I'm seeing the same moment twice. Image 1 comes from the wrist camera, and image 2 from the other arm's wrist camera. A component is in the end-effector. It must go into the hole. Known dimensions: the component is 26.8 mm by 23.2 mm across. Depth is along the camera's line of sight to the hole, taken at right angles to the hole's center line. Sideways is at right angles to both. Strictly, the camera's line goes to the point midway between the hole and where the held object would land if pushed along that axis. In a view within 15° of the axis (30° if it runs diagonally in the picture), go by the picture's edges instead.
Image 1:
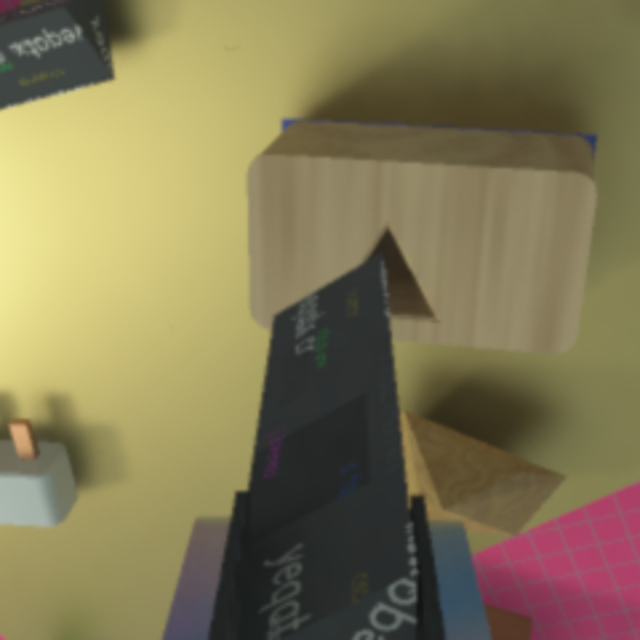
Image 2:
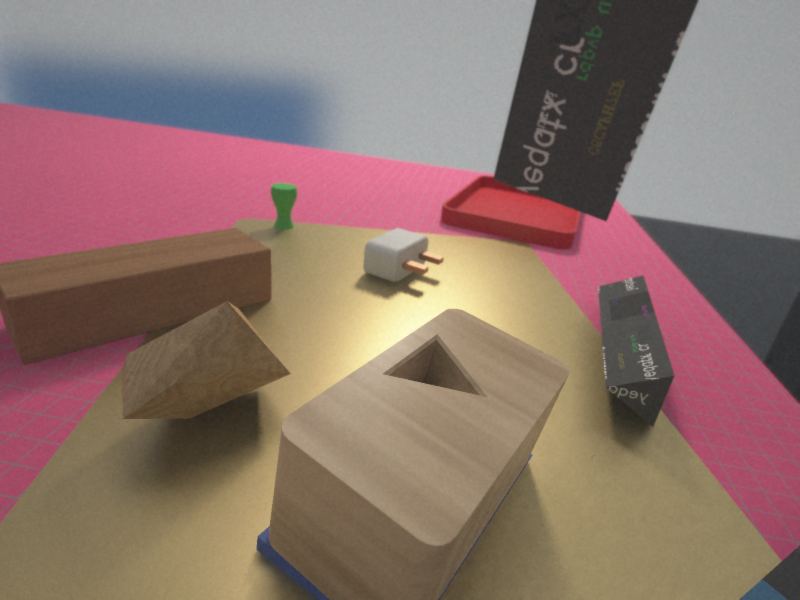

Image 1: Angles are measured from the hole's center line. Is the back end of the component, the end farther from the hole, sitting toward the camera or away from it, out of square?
Toward the camera
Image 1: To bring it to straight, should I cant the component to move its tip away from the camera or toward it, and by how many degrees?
Tip toward the camera, 4°
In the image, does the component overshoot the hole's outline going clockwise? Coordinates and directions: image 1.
Yes.
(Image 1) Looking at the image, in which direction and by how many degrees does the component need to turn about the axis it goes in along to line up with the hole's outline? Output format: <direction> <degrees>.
counterclockwise 28
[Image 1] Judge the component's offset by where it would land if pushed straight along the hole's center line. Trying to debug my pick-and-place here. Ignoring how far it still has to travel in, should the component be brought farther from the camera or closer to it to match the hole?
Farther
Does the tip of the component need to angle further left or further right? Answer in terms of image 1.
Further right
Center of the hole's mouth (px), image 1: (385,286)
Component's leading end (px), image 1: (346,313)
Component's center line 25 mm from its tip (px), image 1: (346,360)
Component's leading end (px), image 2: (559,188)
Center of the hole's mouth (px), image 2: (435,366)
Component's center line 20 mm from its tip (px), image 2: (588,99)
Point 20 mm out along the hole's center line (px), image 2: (452,312)
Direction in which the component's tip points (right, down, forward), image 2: [-0.12, 0.77, 0.62]
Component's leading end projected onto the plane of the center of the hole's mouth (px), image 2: (481,393)
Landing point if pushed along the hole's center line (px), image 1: (388,227)
